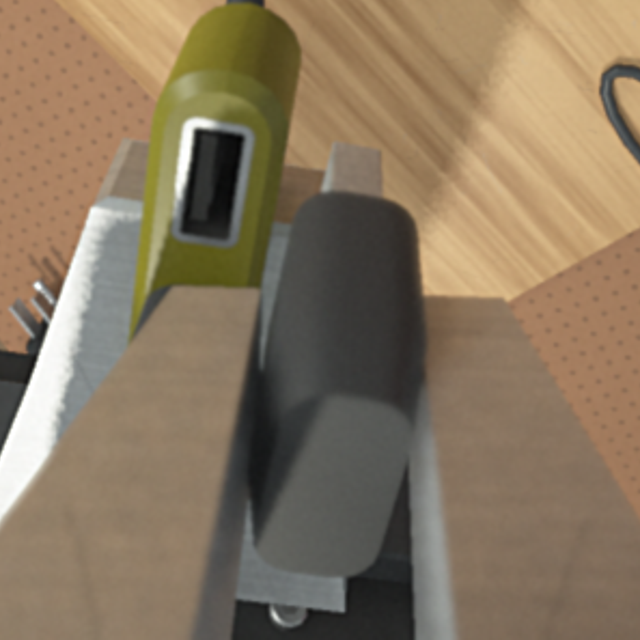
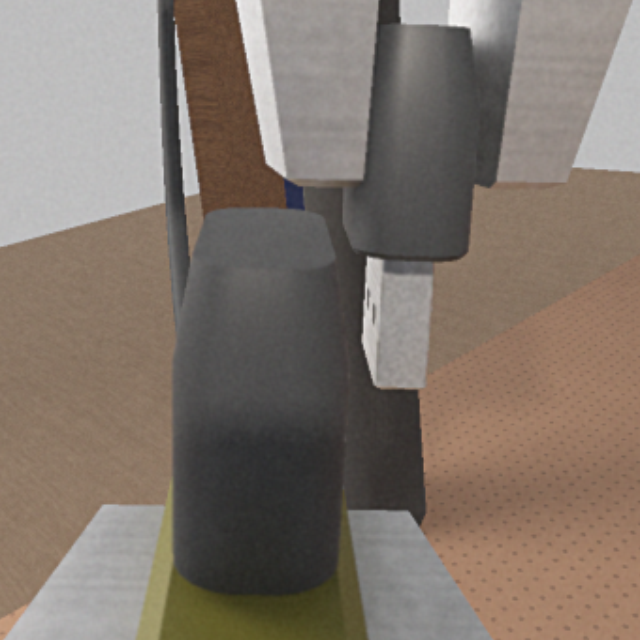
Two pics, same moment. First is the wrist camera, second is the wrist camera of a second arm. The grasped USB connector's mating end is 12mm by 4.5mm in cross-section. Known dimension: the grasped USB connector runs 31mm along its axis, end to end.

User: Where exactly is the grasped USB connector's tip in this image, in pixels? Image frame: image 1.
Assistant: (344, 199)
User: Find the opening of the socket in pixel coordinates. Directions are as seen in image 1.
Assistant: (211, 185)
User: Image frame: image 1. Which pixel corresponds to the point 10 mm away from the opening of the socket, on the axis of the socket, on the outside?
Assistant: (190, 258)
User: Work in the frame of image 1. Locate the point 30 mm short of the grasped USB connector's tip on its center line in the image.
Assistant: (331, 482)
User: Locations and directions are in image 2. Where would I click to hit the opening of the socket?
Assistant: (260, 371)
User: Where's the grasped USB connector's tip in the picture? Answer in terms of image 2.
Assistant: (391, 365)
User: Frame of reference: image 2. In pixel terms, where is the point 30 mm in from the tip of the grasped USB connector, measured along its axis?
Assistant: (412, 37)
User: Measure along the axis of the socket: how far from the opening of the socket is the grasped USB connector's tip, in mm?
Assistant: 0 mm
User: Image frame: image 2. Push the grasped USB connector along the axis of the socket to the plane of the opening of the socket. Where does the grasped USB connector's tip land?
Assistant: (391, 369)
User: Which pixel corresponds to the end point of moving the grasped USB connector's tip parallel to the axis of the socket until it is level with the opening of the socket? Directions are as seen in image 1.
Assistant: (344, 196)
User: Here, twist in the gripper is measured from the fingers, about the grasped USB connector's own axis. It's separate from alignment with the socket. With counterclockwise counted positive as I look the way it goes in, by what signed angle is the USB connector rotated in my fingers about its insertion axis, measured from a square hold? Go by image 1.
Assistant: -10°
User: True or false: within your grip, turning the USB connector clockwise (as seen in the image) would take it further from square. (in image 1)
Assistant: True
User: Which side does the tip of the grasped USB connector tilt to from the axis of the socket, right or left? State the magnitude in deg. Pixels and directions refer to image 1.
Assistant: 0°
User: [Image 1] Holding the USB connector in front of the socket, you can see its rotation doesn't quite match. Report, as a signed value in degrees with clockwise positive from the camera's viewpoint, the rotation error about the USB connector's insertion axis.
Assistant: +2 degrees
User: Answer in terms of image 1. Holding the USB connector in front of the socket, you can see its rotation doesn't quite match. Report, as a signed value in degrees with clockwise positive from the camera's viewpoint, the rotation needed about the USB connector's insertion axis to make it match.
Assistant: -2 degrees
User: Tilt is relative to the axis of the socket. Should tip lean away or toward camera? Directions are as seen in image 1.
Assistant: toward
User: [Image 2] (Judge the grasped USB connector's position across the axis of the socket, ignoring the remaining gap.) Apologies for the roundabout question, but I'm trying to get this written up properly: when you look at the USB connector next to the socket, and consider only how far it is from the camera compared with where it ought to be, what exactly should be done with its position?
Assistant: Move it closer to the camera
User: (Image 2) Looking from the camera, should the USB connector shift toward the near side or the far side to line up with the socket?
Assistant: Near side
